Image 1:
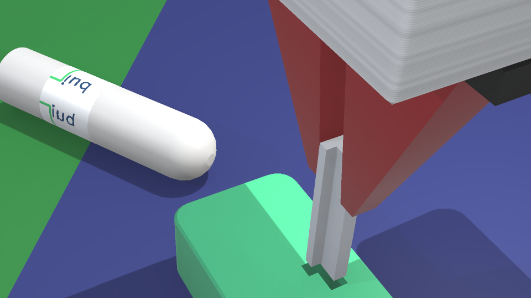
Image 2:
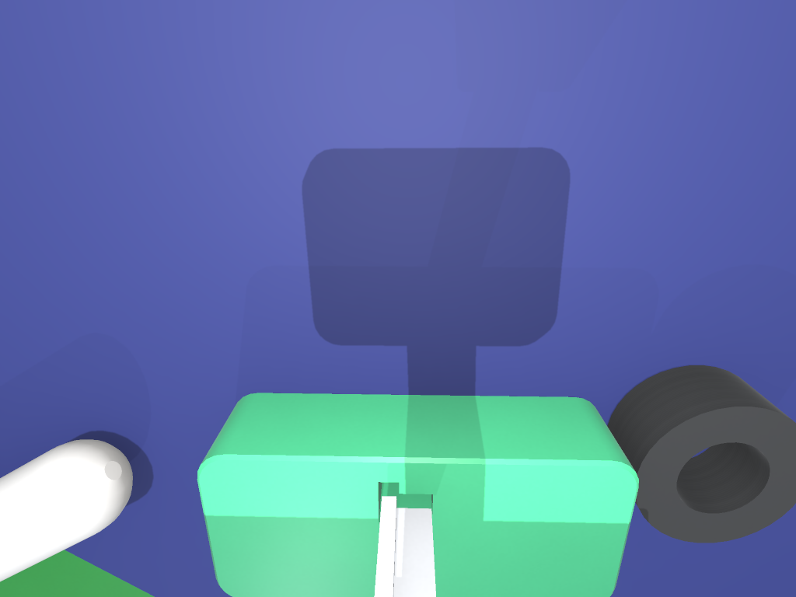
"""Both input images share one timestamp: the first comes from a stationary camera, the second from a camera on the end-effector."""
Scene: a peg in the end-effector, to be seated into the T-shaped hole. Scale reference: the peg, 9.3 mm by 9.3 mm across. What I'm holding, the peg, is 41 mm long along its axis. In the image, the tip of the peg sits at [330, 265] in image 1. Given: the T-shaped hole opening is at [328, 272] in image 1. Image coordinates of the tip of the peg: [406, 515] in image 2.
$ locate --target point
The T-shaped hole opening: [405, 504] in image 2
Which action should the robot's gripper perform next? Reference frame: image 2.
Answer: It's lined up and straight, so push it straight in.

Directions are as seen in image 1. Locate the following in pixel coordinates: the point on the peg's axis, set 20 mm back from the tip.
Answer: [338, 212]

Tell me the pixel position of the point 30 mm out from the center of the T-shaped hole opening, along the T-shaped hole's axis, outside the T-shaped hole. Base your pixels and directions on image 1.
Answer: [340, 191]

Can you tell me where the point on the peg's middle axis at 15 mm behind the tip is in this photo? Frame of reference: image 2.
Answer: [406, 589]

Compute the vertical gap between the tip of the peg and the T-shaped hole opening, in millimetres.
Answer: 3 mm

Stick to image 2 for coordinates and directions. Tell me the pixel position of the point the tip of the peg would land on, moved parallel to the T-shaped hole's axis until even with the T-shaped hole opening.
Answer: [406, 504]

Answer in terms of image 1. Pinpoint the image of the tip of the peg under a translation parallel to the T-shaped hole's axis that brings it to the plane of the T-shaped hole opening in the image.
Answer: [329, 273]
